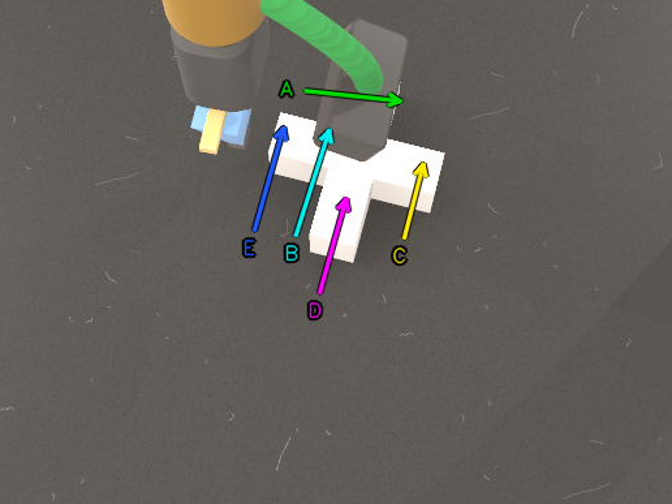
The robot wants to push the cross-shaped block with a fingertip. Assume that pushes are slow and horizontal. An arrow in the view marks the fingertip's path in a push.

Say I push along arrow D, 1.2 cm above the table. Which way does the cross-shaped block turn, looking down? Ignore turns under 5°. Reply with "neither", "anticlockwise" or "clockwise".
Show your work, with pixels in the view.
The push goes from (319, 292) to (346, 199).
In the view, it goes mostly up.
The center of mass is at (355, 163).
The push's line passes through the center of mass.
Pushing up, through the center of mass, slides it with almost no turn.
Answer: neither
